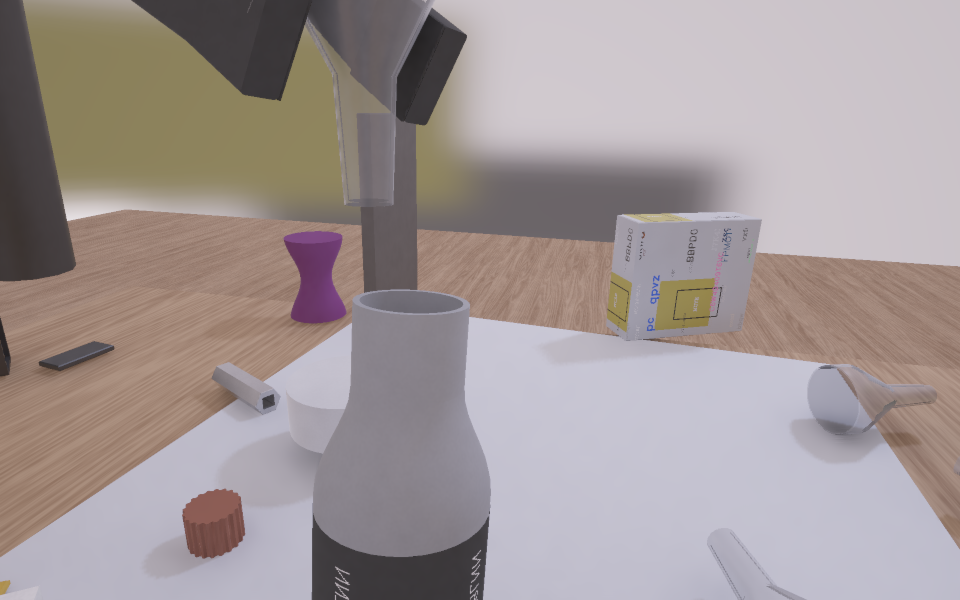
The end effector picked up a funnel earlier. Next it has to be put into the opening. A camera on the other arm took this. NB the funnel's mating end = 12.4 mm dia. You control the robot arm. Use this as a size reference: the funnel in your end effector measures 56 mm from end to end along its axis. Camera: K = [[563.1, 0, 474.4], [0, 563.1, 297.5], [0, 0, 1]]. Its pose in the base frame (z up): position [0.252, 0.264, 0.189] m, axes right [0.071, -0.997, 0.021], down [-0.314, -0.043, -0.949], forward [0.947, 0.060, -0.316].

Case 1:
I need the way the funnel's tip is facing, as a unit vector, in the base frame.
[-0.06, -0.01, -1.00]
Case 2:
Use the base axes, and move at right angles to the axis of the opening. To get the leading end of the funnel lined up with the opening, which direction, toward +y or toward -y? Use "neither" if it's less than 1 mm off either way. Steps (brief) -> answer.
Move to the right ≈ 9.5 mm, along [0.20, -0.98, -0.06]
Move further from the camera ≈ -3.0 mm, along [0.97, 0.21, -0.11]
y: 9.5 × -0.98 + -3.0 × 0.21 = -9.9 mm
Final answer: -y
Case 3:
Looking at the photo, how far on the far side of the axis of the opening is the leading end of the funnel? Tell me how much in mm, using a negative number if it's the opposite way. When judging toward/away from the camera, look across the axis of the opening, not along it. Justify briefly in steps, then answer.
Tip at [369, 204], opening at [411, 301]
Gap along the axis ≈ 19.4 mm
Pushed straight in, it lands at [366, 296]
Its miss has a component of 3.0 px further from the camera
Scale that way ≈ 1.0 px/mm
Offset = 3.0 / 1.0 = 3.0 mm
Final answer: 3.0
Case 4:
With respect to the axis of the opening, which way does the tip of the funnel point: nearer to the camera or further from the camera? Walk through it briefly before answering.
Tip at [369, 204]
30 mm back along its center line: [363, 46]
If it were straight, that would be at [373, 48]
The difference has a component of 1.8 px nearer to the camera
At about 1.16 px/mm, that's 1.8 / 1.16 = 1.6 mm
Its back end leans asin(1.6 / 30) = 3° that way, so its tip points further from the camera
Final answer: further
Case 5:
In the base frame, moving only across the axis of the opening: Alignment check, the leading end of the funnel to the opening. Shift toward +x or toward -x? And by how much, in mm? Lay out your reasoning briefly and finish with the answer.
Move to the right ≈ 9.5 mm, along [0.20, -0.98, -0.06]
Move further from the camera ≈ -3.0 mm, along [0.97, 0.21, -0.11]
x: 9.5 × 0.2 + -3.0 × 0.97 = -1.0 mm
Final answer: -x, 1.0 mm
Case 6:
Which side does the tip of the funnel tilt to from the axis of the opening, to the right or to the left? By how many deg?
right, 3 degrees
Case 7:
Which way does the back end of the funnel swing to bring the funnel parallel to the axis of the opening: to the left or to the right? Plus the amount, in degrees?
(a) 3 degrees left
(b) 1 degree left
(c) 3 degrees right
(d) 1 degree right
c
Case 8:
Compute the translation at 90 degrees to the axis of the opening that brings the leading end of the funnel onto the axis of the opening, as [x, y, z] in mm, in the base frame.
[-1.0, -9.9, -0.2]
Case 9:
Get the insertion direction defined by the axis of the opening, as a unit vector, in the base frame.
[-0.12, 0.04, -0.99]
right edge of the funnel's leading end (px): [393, 204]
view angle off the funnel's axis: 84 degrees
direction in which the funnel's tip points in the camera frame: [-0.02, 0.97, 0.26]
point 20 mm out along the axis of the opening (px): [416, 204]
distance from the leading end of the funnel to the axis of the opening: 10.0 mm
